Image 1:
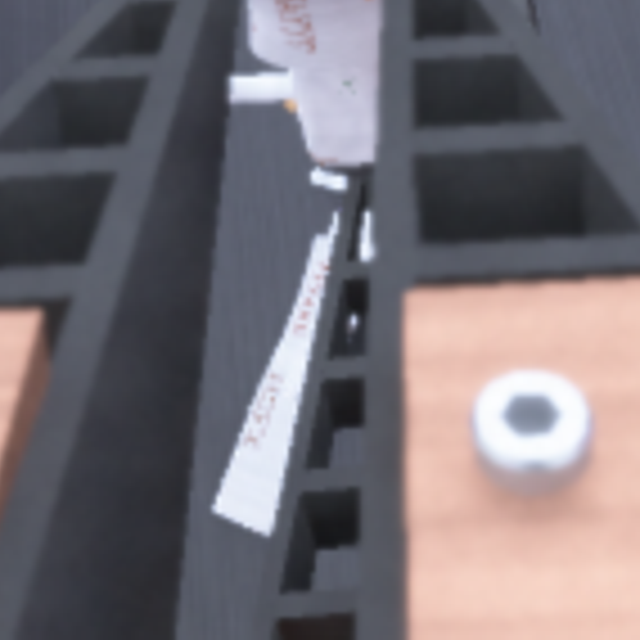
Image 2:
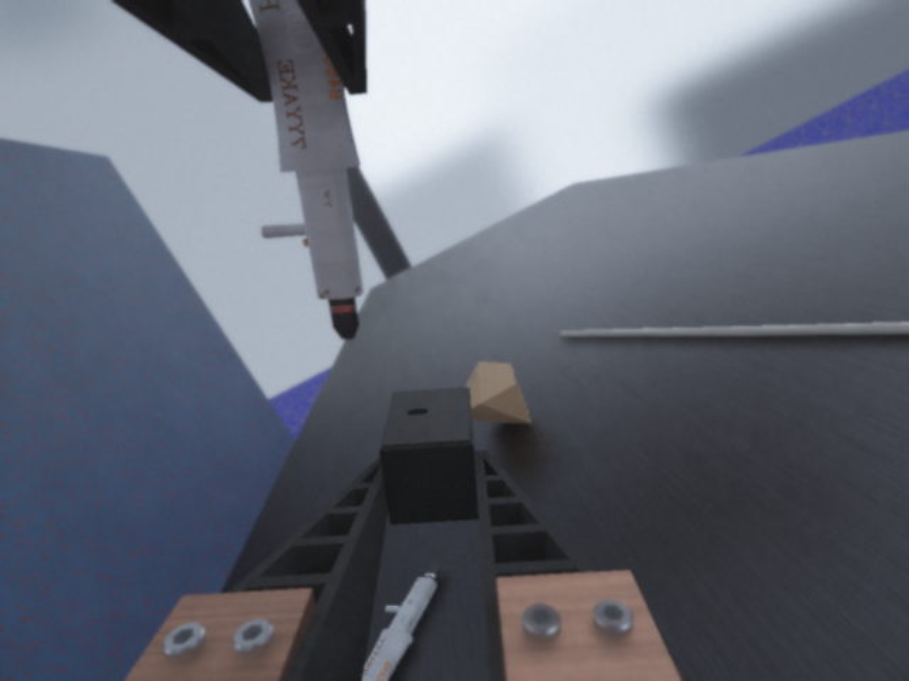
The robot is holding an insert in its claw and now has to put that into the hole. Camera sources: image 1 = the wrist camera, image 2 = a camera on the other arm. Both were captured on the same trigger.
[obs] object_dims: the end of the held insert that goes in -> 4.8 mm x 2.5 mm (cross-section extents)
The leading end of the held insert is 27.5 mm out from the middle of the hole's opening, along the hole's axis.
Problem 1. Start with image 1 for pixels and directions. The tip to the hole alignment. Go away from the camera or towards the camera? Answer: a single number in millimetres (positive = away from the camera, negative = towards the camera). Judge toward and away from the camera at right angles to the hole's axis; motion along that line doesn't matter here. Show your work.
Image 1: tip at (357,172), hole at (436,80)
Image 2: tip at (348,338), hole at (417,411)
Let g be the gap along the axis, d the offset away from image 1's camera, and s the offset to the right in image 1
s ≈ -9.6 mm
In image 1 it looks -7.7 mm out along the axis: 0.41 g + 0.91 d + 0.05 s = -7.7
In image 2 it looks 14.7 mm out along the axis: 0.87 g + 0.48 d - 0.04 s = 14.7
Solving: g = 27.7 mm, d = -20.4 mm
So: 20.4
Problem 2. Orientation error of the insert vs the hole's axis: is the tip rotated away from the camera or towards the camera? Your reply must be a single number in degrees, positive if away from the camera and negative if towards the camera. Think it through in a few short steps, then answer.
If it were straight, the insert would be seen about 21° from end-on
It's seen about 21° from end-on
Its back end leans 21 - 21 = 0°
So: 0
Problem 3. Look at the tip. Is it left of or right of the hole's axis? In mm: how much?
left, 9.6 mm
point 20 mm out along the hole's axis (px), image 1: (429,0)
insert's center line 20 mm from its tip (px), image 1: (339,83)
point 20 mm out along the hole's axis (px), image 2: (408,333)
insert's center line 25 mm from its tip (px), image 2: (325,196)
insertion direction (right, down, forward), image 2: [0.07, 0.93, 0.37]
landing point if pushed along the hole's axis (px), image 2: (368,465)
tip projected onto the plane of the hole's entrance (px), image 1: (376,269)
